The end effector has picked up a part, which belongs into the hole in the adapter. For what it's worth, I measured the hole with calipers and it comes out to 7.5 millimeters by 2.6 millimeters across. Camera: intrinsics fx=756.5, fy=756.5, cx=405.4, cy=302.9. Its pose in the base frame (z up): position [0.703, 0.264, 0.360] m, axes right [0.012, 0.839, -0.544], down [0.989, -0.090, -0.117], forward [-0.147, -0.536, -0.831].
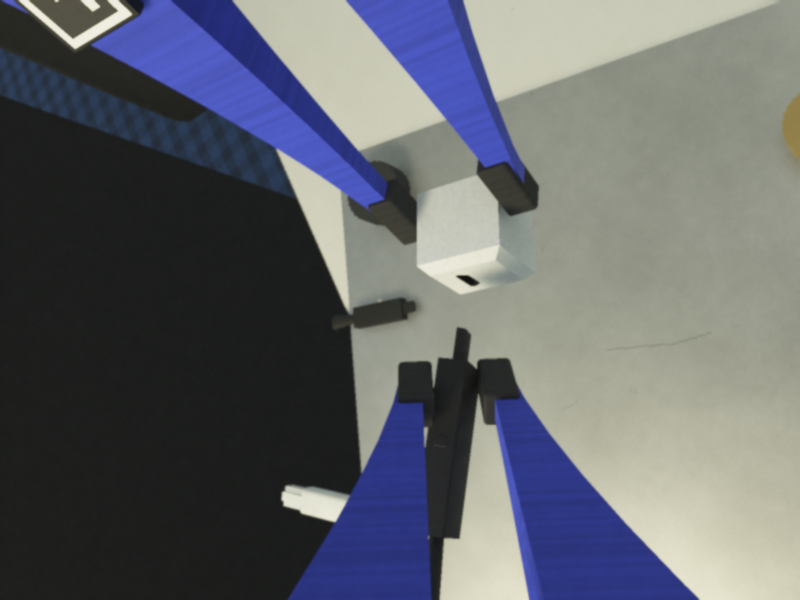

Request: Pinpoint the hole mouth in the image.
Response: (468, 280)
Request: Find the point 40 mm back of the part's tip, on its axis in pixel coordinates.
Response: (437, 530)
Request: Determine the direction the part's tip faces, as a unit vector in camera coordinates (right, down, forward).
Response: [0.15, -0.95, 0.26]
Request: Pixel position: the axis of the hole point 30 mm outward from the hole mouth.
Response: (472, 414)
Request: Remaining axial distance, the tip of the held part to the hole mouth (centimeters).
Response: 1.4 cm
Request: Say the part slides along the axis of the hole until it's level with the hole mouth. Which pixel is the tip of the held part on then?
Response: (463, 269)
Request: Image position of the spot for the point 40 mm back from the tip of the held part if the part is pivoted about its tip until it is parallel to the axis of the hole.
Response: (468, 533)
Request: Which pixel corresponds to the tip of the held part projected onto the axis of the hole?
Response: (470, 340)
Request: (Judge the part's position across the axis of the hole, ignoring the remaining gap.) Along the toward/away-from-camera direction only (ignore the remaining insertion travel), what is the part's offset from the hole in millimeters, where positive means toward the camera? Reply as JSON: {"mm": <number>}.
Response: {"mm": 6}
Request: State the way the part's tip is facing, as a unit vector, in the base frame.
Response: [-0.98, 0.07, -0.19]
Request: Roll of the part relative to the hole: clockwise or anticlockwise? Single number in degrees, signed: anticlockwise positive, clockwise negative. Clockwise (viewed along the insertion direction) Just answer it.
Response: -15
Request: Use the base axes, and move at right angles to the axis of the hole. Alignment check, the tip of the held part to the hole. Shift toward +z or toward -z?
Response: -z
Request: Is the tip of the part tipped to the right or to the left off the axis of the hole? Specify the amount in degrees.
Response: right, 9 degrees
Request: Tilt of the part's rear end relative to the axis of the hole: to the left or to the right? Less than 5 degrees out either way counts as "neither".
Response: left
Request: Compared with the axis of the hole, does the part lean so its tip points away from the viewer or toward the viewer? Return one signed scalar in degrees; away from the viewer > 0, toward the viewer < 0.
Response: -4
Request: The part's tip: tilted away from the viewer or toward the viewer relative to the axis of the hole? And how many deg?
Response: toward, 4 degrees
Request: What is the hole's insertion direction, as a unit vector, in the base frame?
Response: [-0.98, -0.10, -0.18]
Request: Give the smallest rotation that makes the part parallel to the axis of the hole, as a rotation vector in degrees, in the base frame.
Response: [-2, 0, 9]
